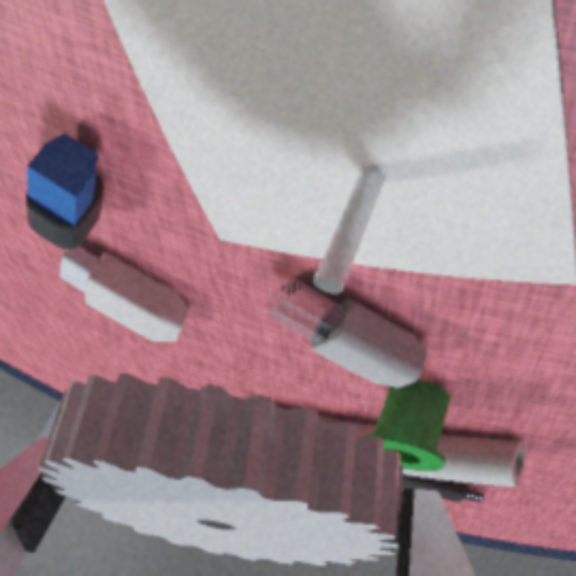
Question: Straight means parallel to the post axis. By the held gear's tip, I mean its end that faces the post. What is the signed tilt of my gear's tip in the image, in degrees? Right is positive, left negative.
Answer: -12°
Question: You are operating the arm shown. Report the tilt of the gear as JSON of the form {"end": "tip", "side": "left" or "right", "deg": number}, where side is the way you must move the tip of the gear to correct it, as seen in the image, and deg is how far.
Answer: {"end": "tip", "side": "right", "deg": 12}
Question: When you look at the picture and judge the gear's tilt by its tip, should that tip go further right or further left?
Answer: The tip should go further right.
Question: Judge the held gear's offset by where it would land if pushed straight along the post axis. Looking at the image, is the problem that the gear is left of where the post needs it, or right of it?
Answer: It's left of it.
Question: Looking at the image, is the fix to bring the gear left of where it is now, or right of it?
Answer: The fix is to bring it right.
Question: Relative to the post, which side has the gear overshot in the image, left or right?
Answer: Left
